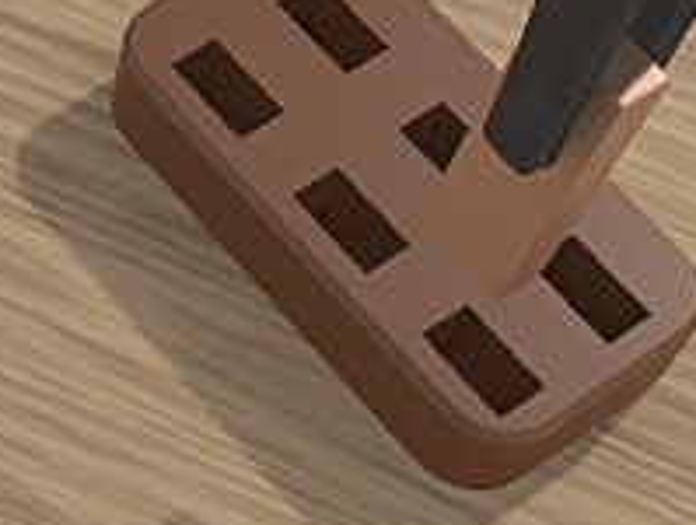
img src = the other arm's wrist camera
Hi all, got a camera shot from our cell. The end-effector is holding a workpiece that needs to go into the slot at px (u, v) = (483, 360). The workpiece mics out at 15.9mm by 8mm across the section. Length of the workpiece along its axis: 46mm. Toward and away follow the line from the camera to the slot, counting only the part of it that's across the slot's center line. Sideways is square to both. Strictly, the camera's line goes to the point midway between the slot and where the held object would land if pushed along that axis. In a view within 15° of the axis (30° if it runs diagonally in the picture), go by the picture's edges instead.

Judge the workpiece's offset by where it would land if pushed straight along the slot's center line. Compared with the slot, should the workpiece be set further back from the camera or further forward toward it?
Further forward
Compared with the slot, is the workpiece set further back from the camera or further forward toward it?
Further back
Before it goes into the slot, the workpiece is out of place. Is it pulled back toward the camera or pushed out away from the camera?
Pushed out
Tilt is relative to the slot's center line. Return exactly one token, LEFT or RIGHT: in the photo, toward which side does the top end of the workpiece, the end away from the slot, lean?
RIGHT
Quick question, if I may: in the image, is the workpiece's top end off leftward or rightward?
It is off 3° rightward.
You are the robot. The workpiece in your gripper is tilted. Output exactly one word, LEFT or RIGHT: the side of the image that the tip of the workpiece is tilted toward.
LEFT
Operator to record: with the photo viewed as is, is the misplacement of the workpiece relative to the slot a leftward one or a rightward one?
Leftward
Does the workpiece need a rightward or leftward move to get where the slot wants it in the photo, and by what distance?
Rightward, 8.0 mm
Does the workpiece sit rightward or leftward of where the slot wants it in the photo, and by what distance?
Leftward, 8.0 mm
